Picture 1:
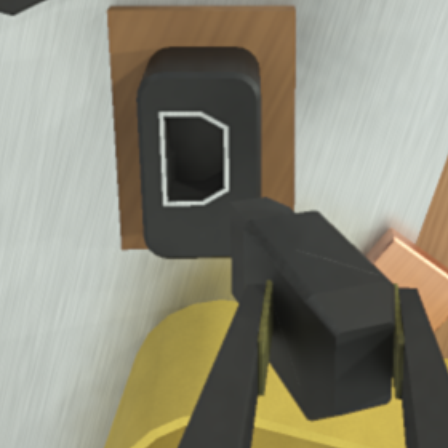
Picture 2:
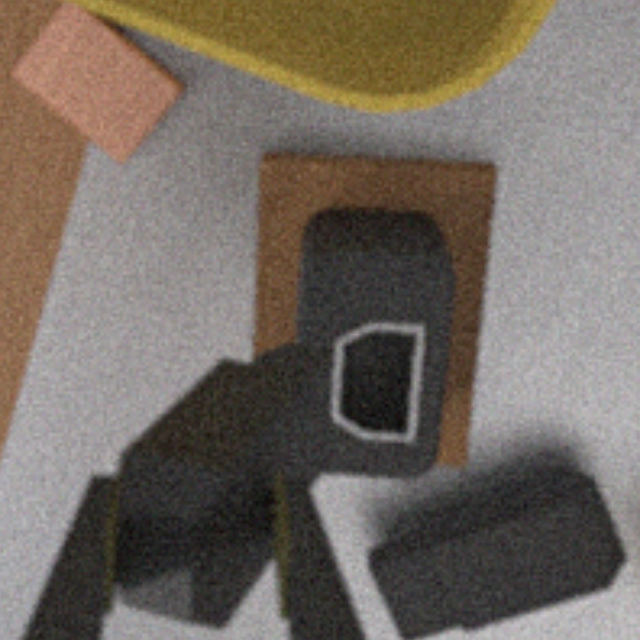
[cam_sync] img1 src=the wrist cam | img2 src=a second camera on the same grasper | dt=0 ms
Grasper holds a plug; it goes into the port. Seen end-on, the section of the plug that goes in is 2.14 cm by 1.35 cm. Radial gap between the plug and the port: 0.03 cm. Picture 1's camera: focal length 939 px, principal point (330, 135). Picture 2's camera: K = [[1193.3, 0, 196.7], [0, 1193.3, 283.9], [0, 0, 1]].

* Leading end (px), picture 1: (260, 243)
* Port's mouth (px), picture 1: (195, 159)
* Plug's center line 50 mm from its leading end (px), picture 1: (357, 360)
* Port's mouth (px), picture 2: (376, 382)
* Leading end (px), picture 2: (294, 400)
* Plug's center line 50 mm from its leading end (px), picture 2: (163, 552)
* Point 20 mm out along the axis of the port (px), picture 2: (380, 429)
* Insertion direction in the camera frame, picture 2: [0.11, -0.34, 0.93]
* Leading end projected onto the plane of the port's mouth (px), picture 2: (299, 336)
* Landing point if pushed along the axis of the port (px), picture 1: (258, 191)
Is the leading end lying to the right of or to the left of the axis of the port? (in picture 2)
Left
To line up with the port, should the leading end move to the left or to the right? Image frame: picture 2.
Right
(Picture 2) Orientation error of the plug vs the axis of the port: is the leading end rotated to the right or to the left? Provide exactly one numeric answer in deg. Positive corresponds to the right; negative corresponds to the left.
+18.5
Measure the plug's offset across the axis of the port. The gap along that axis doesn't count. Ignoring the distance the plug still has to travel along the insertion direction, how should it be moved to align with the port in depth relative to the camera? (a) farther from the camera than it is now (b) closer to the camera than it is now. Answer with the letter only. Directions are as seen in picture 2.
a
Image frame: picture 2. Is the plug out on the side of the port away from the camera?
No
